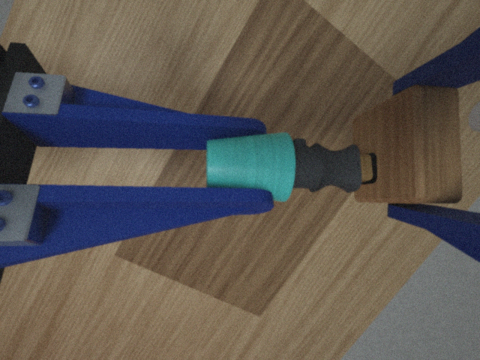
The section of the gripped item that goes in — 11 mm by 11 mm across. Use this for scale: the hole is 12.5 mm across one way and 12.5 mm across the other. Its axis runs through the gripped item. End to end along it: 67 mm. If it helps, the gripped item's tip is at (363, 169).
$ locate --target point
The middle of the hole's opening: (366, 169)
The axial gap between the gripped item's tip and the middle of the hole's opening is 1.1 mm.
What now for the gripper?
Roll the gripped item 6.1° clockwise, as seen from its back end. Then slide it straight in.

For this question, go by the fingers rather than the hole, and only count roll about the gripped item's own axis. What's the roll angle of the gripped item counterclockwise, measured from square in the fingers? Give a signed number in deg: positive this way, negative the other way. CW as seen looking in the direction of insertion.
-12.2

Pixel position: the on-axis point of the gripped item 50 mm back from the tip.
(248, 166)

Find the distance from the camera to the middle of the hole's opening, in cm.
12.4 cm

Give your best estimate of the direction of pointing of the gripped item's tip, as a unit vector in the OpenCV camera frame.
[0.99, 0.01, 0.14]

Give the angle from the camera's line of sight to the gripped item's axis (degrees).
55.4°

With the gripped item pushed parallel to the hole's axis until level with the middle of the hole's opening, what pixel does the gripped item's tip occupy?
(366, 169)

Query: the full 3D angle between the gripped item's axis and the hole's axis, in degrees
0.0°
